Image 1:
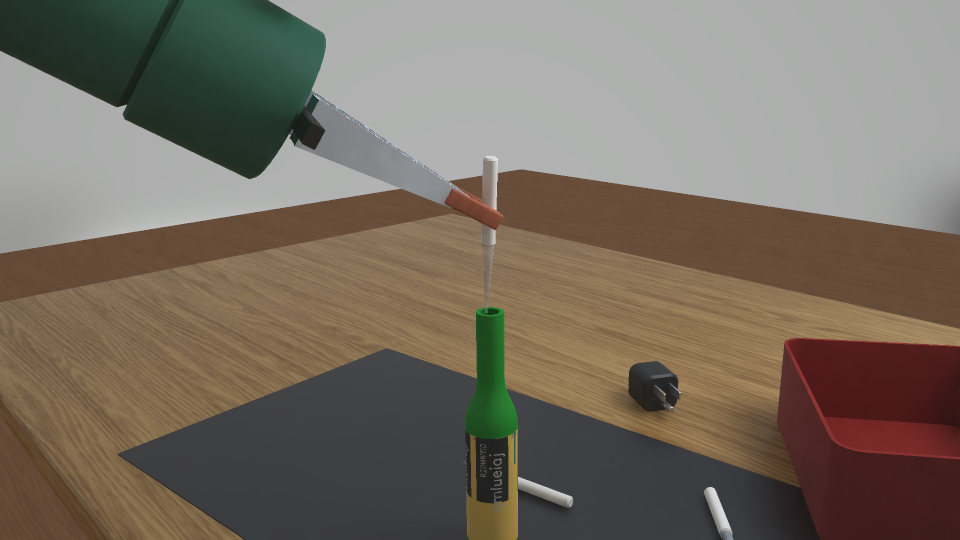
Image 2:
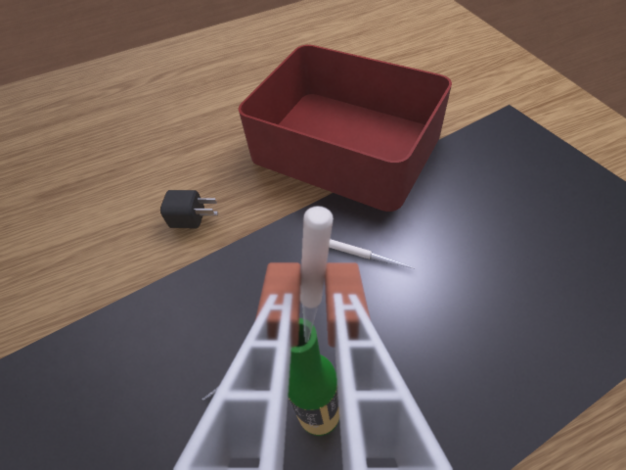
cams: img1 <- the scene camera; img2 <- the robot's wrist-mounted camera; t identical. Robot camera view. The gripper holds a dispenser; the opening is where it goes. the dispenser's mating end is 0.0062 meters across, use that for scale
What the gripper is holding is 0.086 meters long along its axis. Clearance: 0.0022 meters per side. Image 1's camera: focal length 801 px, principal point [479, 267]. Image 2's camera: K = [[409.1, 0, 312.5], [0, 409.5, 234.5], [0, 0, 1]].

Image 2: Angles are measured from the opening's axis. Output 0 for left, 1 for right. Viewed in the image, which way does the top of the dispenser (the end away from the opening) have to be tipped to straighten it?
0

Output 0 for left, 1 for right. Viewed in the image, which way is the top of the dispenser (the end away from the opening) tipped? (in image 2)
1

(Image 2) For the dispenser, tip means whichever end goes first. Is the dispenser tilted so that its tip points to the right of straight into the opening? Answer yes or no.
no

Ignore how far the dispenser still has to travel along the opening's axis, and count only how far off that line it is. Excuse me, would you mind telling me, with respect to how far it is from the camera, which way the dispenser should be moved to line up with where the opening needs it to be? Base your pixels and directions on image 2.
Farther from the camera

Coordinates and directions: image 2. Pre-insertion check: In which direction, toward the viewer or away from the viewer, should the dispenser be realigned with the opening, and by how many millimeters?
Away from the viewer, 4.2 mm

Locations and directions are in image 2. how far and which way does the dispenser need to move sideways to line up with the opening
2.7 mm left

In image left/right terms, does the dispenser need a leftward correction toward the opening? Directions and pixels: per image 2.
Yes

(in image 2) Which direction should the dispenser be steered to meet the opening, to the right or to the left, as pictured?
It should be steered to the left.

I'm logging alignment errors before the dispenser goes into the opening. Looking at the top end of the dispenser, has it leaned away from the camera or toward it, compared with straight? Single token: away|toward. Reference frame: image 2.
toward

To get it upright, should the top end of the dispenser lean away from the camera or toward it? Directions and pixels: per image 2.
away

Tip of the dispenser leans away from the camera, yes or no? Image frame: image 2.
Yes
